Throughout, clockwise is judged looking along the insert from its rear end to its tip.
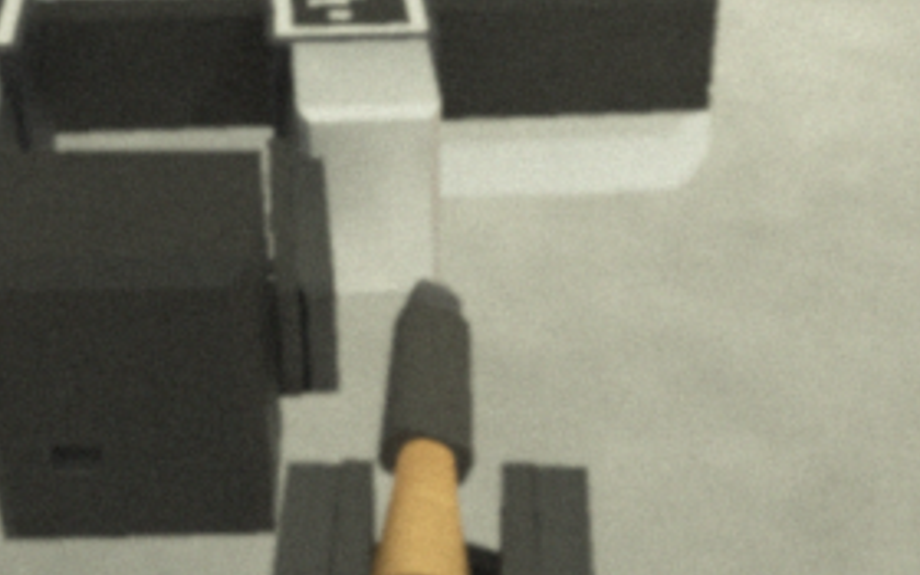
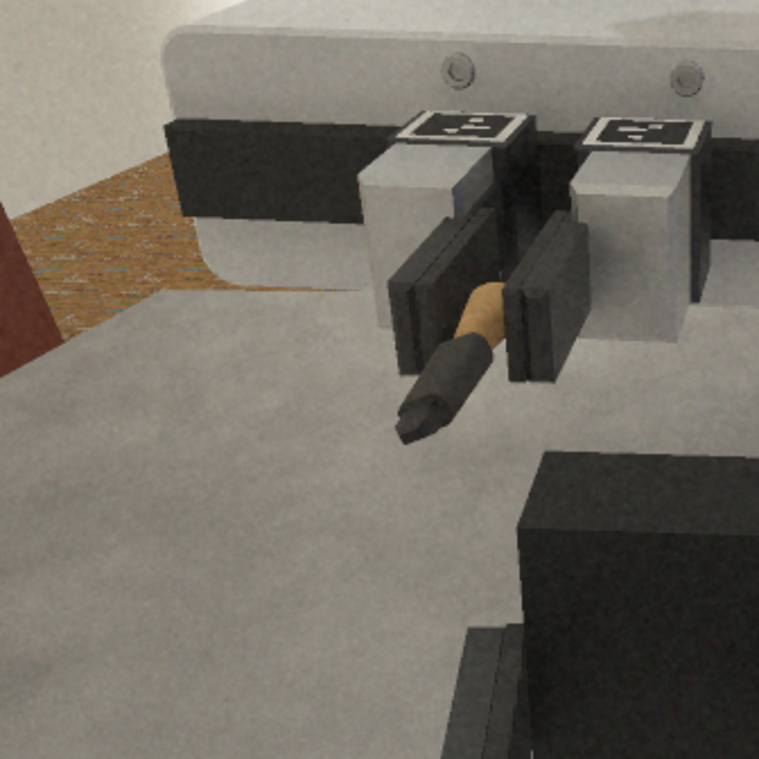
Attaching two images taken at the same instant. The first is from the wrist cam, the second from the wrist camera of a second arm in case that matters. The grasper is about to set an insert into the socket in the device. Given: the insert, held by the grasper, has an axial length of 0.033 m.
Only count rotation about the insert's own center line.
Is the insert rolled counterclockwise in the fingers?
No
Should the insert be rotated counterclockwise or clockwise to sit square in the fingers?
Counterclockwise
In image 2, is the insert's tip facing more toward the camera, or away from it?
Toward
